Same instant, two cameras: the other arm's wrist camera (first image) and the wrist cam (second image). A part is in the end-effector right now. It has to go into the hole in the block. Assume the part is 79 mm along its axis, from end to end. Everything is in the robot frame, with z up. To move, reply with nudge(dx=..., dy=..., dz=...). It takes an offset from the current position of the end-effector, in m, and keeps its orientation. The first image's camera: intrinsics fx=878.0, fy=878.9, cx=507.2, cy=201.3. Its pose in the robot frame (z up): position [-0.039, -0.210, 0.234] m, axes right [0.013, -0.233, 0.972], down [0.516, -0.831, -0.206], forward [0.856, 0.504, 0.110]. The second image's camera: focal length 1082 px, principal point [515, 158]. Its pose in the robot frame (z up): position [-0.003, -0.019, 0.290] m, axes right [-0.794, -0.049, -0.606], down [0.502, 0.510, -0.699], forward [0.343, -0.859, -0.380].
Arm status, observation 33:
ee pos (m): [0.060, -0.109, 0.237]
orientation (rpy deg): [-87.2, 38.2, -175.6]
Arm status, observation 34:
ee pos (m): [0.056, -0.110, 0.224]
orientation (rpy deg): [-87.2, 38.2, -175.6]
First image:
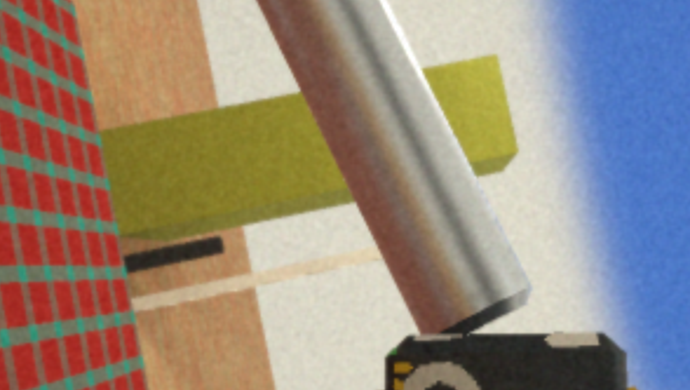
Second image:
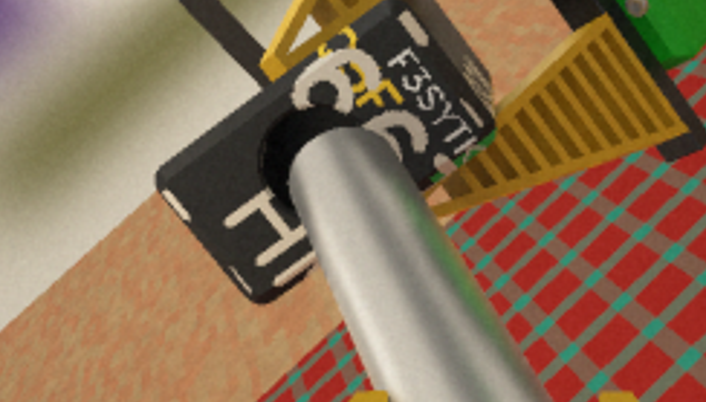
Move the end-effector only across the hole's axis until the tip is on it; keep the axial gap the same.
nudge(dx=0.003, dy=0.000, dz=0.003)
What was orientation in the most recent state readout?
[-87.2, 38.2, -175.6]
